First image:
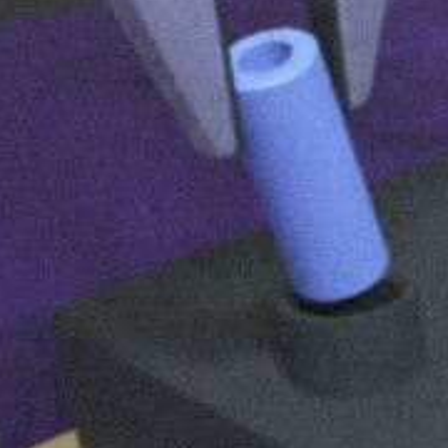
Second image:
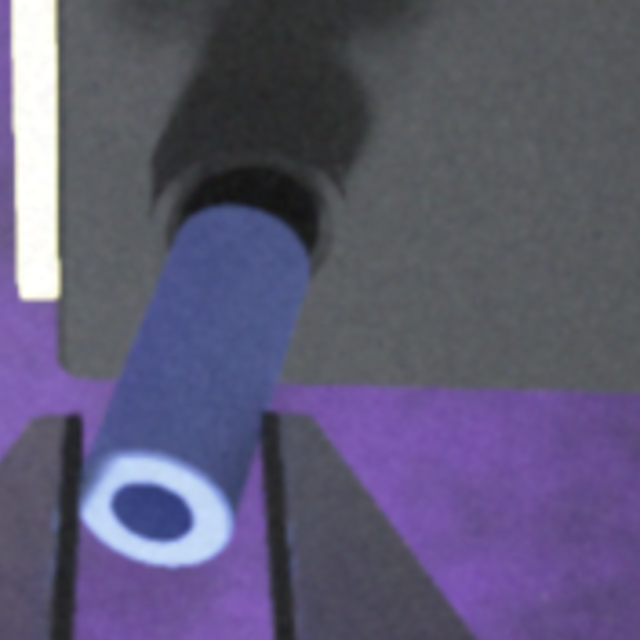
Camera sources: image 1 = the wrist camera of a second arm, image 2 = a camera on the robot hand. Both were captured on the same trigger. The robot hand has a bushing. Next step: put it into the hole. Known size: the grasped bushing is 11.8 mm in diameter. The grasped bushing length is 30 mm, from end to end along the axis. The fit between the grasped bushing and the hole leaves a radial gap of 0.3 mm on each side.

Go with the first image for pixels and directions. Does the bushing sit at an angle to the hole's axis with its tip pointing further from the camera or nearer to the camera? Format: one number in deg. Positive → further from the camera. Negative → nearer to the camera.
12
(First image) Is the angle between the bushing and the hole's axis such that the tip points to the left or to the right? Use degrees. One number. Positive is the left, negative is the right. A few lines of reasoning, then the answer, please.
Tip at x=340, y=268
20 mm back along its center line: x=290, y=129
If it were straight, that would be at x=316, y=108
The difference has a component of 28.9 px to the left
At about 8.92 px/mm, that's 28.9 / 8.92 = 3.2 mm
Its rear end leans asin(3.2 / 20) = 9° that way, so its tip points to the right
Final answer: -9
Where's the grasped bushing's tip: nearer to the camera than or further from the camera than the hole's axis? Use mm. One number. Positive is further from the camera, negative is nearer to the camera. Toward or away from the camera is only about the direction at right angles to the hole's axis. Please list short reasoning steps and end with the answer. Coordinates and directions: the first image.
The first image: tip at x=340, y=268, hole at x=346, y=290
The second image: tip at x=240, y=262, hole at x=250, y=234
Let g be the gap along the axis, d the offset away from the first image's camera, and s the offset to the right in the first image
s ≈ -0.4 mm
In the first image it looks 2.6 mm out along the axis: 0.91 g + 0.41 d = 2.6
In the second image it looks 2.3 mm out along the axis: 0.56 g - 0.63 d + 0.54 s = 2.3
Solving: g = 3.3 mm, d = -1.0 mm
Final answer: -1.0
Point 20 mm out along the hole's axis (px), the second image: x=260, y=380
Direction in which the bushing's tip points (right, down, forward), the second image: [0.24, -0.66, 0.71]
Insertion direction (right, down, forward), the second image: [-0.01, -0.63, 0.78]
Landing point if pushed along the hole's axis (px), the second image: x=239, y=240
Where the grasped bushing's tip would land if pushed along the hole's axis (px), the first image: x=344, y=294
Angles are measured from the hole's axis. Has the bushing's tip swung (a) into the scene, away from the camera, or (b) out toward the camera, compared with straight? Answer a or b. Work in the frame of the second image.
b
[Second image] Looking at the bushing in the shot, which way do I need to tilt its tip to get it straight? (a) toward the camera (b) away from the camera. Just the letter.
b
